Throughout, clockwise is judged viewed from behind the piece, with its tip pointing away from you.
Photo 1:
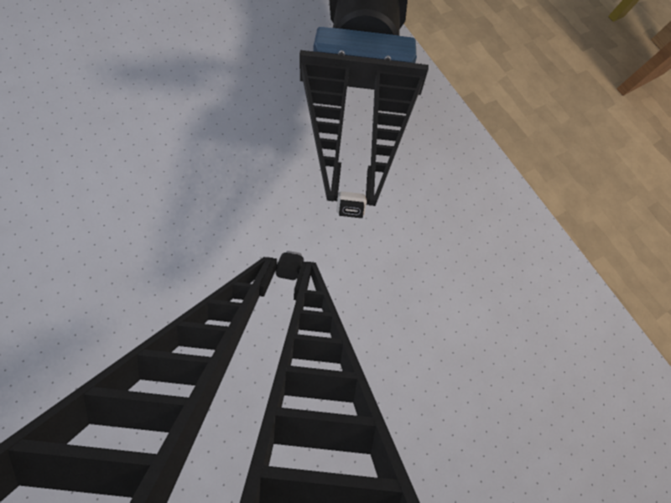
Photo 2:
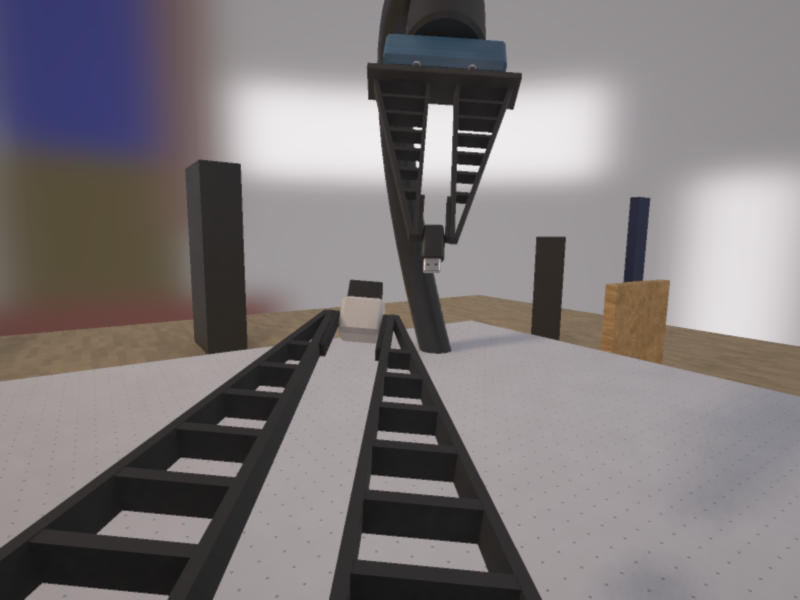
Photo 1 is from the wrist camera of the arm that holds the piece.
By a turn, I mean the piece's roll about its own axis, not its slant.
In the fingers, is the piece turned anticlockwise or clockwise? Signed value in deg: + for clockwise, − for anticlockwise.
5

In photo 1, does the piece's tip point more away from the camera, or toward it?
Away
